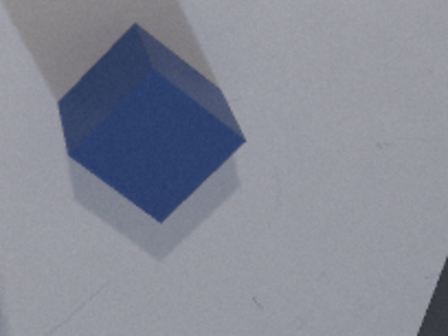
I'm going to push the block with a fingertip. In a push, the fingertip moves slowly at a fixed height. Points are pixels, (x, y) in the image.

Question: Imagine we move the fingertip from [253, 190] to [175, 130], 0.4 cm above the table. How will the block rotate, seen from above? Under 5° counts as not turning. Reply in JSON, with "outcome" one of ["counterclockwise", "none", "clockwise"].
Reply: {"outcome": "none"}
